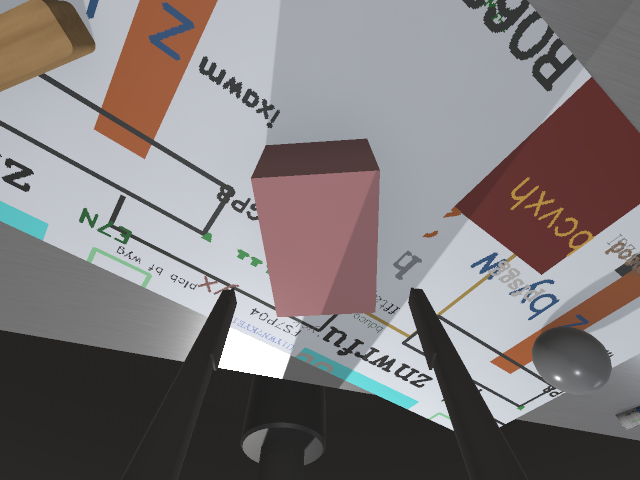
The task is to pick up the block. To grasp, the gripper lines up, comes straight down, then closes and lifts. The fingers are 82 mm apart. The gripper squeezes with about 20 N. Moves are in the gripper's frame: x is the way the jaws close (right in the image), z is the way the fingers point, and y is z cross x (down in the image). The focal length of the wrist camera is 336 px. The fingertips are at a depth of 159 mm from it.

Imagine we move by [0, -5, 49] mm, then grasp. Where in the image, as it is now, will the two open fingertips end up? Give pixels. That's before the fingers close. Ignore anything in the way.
[252, 232] and [391, 231]

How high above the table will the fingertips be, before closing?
29 mm

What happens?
It's held firmly, and lifts cleanly.
